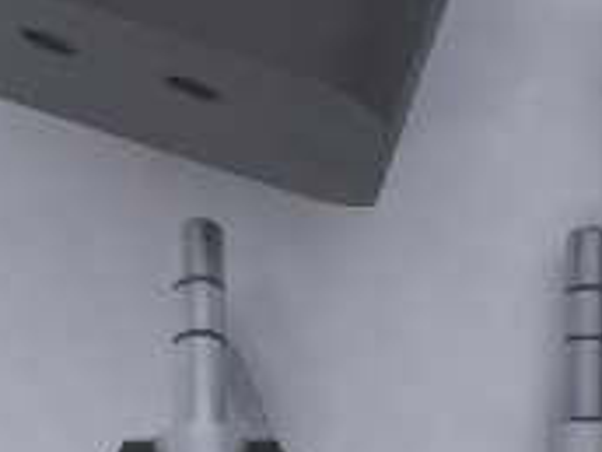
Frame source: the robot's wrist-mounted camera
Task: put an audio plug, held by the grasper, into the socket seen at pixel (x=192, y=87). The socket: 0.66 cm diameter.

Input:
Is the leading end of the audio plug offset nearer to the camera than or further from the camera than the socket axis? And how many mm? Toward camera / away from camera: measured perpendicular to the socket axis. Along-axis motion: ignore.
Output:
nearer, 2.2 mm
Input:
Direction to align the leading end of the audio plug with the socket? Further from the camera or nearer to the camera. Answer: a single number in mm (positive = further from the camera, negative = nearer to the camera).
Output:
+2.2
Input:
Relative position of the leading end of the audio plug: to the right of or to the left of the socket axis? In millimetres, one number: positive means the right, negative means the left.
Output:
+6.4
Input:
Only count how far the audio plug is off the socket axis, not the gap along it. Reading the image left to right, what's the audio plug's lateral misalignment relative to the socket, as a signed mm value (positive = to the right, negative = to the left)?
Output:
+6.4 mm
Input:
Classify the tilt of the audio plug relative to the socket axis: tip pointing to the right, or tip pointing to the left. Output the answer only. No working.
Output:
left
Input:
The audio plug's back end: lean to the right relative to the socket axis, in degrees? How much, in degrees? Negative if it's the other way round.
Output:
+15
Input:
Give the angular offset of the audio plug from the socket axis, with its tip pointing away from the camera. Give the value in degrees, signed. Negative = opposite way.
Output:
+29
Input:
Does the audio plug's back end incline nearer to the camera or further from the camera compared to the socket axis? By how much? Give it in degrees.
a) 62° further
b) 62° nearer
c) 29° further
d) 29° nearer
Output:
d
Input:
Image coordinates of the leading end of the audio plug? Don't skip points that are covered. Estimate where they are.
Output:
(198, 228)
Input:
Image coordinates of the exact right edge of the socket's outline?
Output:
(216, 97)
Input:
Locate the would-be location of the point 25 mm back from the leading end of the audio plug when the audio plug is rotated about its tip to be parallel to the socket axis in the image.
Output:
(132, 419)
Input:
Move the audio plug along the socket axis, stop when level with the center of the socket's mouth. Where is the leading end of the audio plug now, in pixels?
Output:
(242, 101)
